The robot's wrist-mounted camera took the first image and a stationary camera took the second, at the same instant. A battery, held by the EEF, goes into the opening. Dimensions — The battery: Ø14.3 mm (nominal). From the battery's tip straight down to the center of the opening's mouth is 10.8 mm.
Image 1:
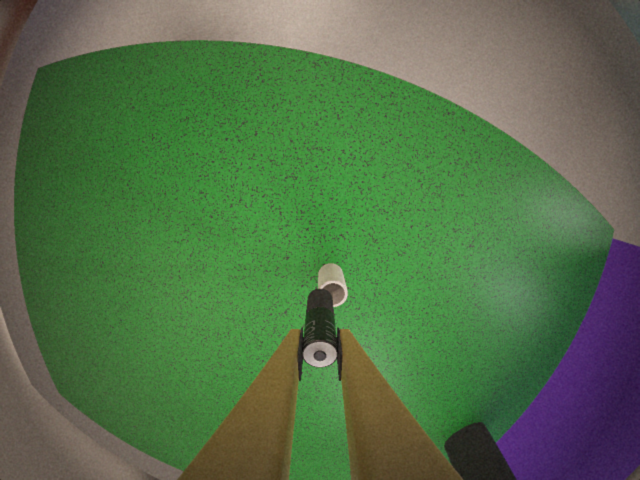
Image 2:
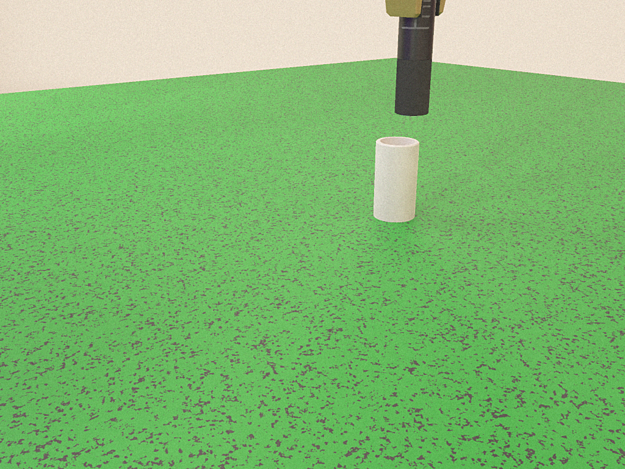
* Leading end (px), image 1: (320, 299)
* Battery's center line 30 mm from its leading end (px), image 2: (415, 39)
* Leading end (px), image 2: (411, 113)
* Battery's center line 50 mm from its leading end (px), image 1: (320, 354)
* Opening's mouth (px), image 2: (397, 141)
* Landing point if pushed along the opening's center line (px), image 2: (409, 138)
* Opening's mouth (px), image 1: (332, 294)
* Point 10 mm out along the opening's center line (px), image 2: (398, 117)
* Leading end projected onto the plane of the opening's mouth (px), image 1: (320, 291)

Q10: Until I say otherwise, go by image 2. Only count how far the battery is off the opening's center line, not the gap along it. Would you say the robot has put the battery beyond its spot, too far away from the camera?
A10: Yes

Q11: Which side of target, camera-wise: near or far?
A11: Far.
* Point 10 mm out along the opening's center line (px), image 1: (333, 301)
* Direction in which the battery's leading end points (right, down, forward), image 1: [0.00, -0.22, 0.98]
